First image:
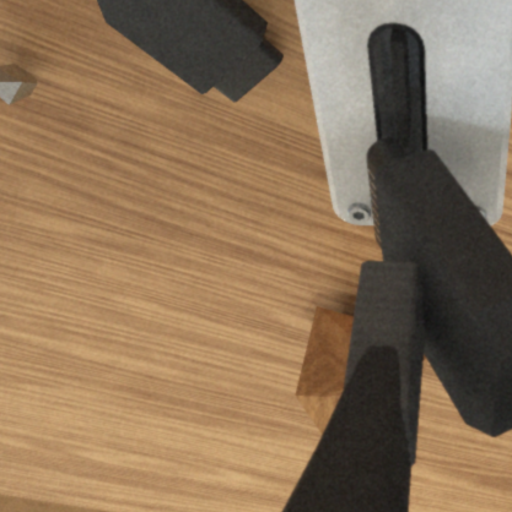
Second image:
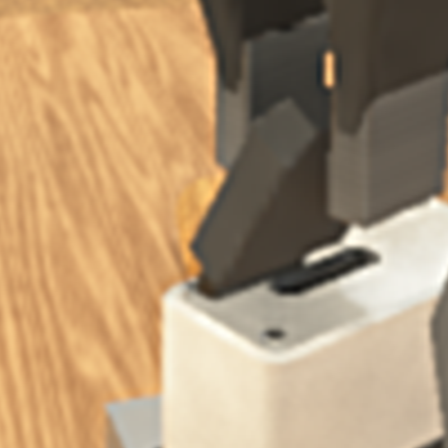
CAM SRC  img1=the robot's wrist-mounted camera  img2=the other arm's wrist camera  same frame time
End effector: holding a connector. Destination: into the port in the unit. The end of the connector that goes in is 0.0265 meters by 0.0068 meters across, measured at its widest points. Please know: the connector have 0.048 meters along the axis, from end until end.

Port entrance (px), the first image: (399, 101)
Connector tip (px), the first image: (387, 194)
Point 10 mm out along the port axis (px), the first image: (395, 140)
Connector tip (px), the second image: (249, 273)
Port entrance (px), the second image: (324, 270)
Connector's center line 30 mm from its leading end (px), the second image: (310, 172)
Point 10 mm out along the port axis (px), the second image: (327, 226)
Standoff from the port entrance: 4.1 mm
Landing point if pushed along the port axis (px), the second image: (248, 291)
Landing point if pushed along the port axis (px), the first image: (388, 178)

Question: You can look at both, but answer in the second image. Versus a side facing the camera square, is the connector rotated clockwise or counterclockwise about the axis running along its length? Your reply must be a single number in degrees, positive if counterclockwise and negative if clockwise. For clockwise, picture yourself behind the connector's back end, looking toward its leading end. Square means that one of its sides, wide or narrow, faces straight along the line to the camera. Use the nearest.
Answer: -30

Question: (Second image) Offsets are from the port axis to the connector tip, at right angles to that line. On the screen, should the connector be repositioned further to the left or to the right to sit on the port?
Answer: It should be repositioned further to the right.

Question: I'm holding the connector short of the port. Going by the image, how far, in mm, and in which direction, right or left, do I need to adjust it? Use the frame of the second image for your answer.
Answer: 14.8 mm, right

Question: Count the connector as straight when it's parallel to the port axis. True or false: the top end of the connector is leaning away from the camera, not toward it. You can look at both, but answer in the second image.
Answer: False

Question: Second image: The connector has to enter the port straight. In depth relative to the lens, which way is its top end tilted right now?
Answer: Toward the lens

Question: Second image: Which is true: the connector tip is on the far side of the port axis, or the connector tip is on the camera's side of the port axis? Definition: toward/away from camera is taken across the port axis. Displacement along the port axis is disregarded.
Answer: Camera's side

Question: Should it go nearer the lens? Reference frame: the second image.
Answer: No

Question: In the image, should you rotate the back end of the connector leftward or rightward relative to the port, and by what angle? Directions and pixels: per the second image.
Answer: Leftward, 20°

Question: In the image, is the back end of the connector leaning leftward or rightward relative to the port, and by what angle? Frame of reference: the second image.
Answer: Rightward, 20°

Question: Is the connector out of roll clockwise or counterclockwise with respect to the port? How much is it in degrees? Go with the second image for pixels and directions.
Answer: Clockwise, 1°

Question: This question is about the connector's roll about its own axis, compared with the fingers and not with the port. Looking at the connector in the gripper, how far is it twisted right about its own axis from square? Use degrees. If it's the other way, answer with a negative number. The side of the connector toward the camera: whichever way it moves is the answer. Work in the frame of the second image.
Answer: -2

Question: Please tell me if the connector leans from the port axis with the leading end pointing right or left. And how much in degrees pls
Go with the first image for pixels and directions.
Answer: Left, 28°

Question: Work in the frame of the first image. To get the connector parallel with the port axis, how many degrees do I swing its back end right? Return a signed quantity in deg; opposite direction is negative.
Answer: -28
